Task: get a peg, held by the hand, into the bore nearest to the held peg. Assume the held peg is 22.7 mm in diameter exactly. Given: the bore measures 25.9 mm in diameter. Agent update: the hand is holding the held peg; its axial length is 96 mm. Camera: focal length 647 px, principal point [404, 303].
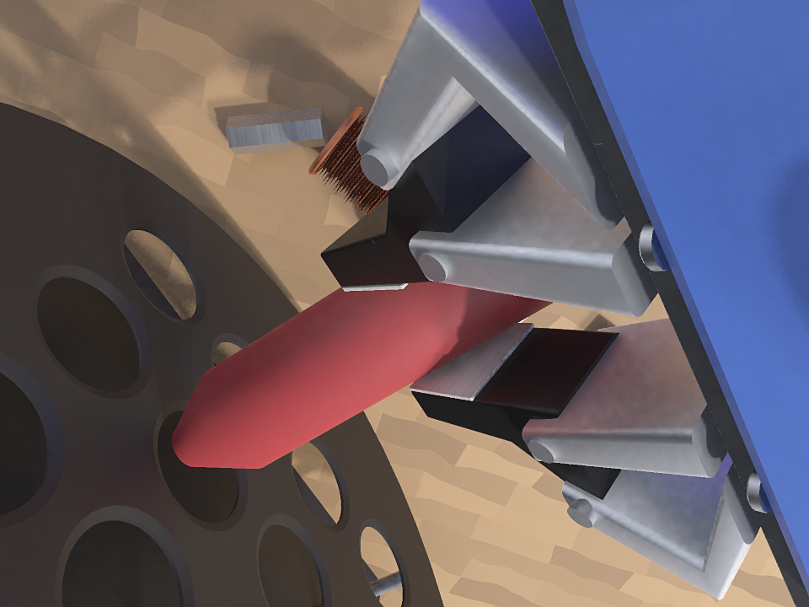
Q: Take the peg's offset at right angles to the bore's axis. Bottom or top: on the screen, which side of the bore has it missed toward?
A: top
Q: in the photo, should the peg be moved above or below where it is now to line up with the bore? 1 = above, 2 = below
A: 2
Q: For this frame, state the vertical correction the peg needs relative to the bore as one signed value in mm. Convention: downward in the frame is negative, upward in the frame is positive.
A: -4.6 mm
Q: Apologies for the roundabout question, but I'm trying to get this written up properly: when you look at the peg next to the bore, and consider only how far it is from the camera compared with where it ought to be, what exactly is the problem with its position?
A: It's too close to the camera
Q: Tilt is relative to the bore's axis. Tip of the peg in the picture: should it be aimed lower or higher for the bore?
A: higher
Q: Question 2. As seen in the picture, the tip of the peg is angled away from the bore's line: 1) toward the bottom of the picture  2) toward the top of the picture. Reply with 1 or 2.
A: 1
